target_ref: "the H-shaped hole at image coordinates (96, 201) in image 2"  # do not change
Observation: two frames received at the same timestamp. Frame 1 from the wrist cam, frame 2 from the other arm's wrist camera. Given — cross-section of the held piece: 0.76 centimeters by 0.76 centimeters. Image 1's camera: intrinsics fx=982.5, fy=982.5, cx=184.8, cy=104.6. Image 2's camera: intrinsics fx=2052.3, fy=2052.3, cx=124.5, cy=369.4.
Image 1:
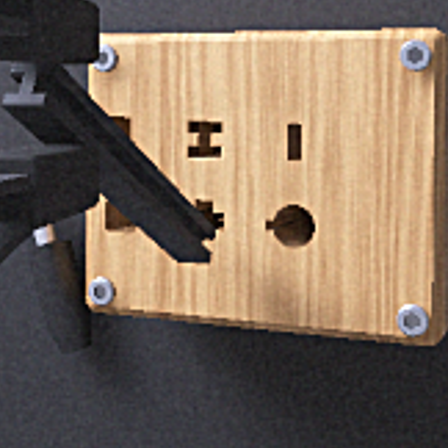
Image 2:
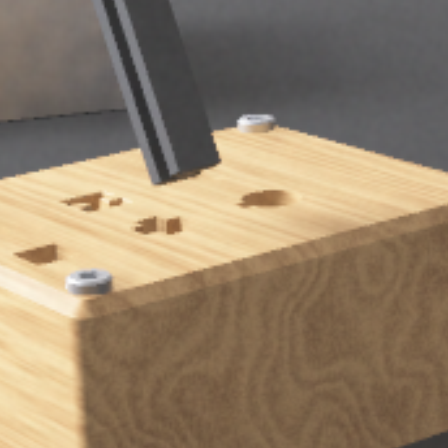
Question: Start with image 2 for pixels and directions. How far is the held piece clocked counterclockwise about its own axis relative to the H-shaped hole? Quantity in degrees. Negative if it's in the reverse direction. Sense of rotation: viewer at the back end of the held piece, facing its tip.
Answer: +1
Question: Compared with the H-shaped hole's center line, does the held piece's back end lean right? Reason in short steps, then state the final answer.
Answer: Tip at [187, 175]
20 mm back along its center line: [144, 44]
If it were straight, that would be at [181, 37]
The difference has a component of 36.4 px left
At about 7.03 px/mm, that's 36.4 / 7.03 = 5.2 mm
Its back end leans asin(5.2 / 20) = 15° that way, so its tip points right
=> no
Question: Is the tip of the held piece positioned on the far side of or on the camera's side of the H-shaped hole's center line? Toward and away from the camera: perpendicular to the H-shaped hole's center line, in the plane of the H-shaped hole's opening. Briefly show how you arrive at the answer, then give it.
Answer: Image 2: tip at [187, 175], H-shaped hole at [96, 201]
Image 1: tip at [197, 246], H-shaped hole at [204, 140]
Let g be the gap along the axis, d the offset away from image 2's camera, and s the offset to the right in image 2
s ≈ 13.7 mm
In image 2 it looks 2.9 mm out along the axis: 0.96 g + 0.27 d - 0.01 s = 2.9
In image 1 it looks 22.0 mm across the axis (down is positive): -0.77 d + 0.64 s = 22.0
Solving: g = 8.0 mm, d = -17.2 mm
=> camera's side
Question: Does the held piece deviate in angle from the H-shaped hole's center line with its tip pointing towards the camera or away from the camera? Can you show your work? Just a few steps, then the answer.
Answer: If it were straight, the held piece would be seen about 75° from end-on
It's seen about 96° from end-on
Its back end leans 96 - 75 = 21° away from the camera, so its tip points towards the camera
=> towards
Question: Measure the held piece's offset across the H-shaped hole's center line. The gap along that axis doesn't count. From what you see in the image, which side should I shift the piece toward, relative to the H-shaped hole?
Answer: The left
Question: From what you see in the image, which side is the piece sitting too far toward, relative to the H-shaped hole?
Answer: The right
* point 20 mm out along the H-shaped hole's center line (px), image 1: [168, 143]
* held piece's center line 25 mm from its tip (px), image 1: [152, 202]
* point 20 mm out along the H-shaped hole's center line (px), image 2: [88, 72]
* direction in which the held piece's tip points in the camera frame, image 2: [0.31, 0.95, -0.03]
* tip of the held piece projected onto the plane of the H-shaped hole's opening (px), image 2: [189, 229]
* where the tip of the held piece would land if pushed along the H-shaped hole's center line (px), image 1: [210, 241]
